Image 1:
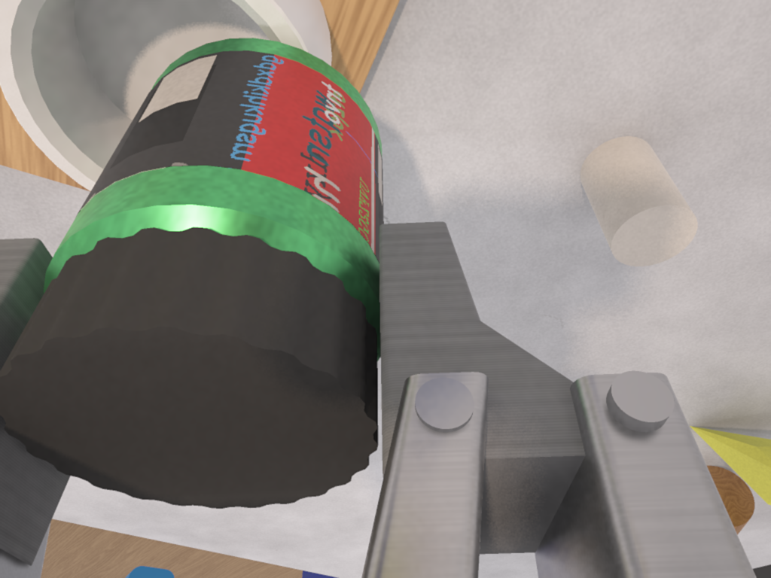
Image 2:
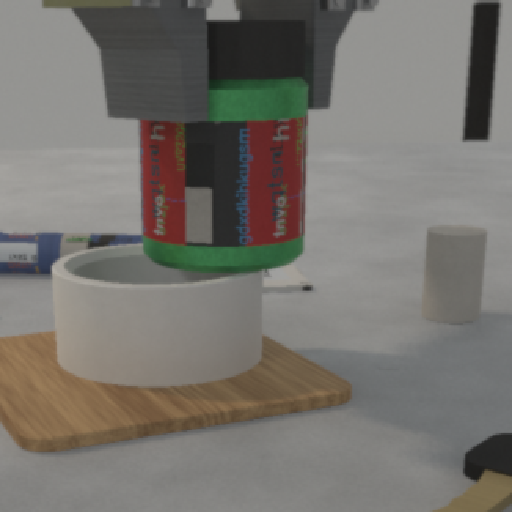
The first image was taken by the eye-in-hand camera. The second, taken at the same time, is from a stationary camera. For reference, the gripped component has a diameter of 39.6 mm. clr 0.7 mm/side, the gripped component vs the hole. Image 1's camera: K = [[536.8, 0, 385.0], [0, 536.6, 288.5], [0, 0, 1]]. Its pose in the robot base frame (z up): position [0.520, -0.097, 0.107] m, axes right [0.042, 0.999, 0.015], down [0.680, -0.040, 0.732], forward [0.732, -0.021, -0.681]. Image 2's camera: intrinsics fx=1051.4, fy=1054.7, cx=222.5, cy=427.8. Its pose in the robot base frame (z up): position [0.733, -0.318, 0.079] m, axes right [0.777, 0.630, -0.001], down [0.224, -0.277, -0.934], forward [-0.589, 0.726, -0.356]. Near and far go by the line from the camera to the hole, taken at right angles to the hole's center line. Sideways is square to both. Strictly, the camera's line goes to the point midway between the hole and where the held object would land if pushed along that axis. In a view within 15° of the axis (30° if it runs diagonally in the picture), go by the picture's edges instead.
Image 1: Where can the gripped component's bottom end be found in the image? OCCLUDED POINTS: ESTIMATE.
(267, 149)

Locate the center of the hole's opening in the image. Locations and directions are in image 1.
(167, 108)

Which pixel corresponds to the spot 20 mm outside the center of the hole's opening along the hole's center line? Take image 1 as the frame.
(128, 181)

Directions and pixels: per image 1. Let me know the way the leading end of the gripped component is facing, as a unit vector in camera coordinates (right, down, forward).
[-0.02, -0.73, 0.68]

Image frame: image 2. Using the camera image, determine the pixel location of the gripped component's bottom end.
(223, 257)

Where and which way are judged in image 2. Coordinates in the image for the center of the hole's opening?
(157, 263)

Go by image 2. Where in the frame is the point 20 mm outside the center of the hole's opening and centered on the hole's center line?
(155, 178)

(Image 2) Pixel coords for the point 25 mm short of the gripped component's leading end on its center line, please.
(223, 152)

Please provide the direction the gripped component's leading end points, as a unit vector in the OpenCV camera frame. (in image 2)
[0.00, 0.93, 0.36]

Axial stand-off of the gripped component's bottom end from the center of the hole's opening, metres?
0.000 m

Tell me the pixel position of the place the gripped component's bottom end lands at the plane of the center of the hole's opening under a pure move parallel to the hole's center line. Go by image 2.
(223, 257)

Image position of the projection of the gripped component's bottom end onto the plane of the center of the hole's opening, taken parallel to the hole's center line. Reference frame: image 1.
(268, 149)

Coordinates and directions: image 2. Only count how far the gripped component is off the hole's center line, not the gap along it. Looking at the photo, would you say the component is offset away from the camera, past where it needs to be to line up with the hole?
Yes

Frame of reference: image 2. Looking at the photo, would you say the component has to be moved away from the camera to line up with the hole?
No

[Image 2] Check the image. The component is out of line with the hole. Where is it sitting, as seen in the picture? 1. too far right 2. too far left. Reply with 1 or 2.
1

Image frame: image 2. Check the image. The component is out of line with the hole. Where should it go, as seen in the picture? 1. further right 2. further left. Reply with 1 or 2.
2

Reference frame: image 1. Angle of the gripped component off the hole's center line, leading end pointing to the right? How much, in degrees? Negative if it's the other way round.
0

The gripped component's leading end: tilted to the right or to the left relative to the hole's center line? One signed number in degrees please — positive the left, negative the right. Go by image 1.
0
